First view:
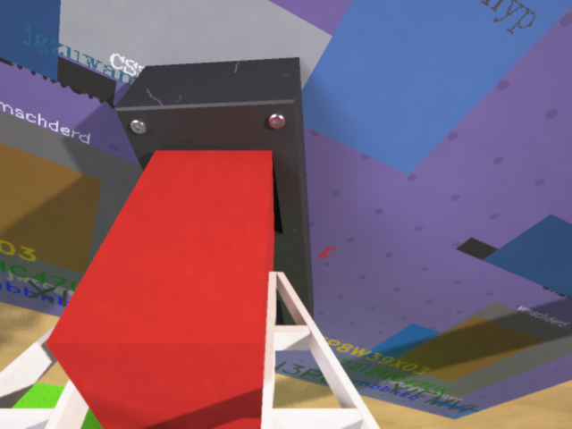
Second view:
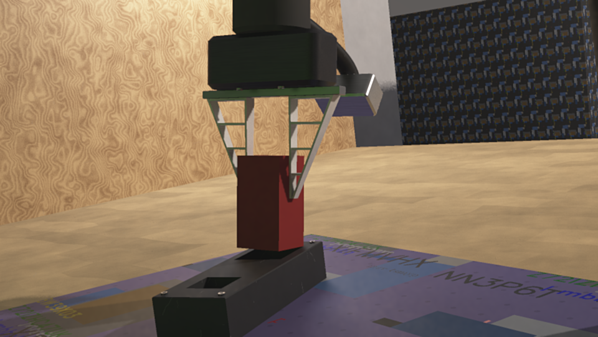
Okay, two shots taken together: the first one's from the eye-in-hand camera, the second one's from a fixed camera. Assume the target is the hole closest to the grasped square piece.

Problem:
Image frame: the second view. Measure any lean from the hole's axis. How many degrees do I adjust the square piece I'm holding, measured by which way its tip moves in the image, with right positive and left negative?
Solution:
7°

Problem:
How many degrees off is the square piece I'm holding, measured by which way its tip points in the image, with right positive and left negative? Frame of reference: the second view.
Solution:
-7°

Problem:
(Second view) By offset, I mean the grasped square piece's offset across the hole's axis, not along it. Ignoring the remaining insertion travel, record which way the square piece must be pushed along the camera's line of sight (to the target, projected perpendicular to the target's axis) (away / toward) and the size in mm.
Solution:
Toward, 4 mm

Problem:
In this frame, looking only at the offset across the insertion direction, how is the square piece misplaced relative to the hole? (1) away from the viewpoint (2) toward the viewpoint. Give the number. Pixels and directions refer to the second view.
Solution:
1

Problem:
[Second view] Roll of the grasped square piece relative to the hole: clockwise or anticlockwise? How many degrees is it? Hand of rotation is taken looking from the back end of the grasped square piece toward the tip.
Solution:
clockwise, 5 degrees

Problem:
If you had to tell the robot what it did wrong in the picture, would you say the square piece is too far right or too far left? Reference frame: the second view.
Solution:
I'd say it's too far right.

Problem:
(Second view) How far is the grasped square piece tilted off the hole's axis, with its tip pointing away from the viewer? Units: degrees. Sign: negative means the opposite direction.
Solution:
-5

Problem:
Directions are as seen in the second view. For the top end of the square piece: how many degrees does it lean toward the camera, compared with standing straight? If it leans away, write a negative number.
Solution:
-5°
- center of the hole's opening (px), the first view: (225, 199)
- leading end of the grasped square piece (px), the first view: (220, 197)
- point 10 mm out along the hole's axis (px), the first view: (219, 220)
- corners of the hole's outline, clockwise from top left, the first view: (155, 157), (272, 153), (283, 234), (187, 235)
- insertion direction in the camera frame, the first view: [0.06, -0.71, 0.70]
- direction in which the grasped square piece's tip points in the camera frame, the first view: [0.00, -0.61, 0.79]
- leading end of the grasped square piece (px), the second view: (270, 246)
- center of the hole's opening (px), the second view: (268, 253)
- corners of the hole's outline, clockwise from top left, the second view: (233, 259), (258, 247), (302, 246), (280, 259)
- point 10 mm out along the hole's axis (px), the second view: (267, 239)
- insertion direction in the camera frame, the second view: [0.12, 0.99, 0.11]
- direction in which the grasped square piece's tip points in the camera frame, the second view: [-0.01, 1.00, 0.02]
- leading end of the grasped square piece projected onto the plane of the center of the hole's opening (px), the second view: (271, 251)
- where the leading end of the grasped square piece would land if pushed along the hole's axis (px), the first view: (222, 190)

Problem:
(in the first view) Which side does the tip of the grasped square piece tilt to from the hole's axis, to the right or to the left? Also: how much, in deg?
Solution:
left, 1 degree

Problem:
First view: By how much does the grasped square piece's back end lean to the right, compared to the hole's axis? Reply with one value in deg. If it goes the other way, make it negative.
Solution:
+1
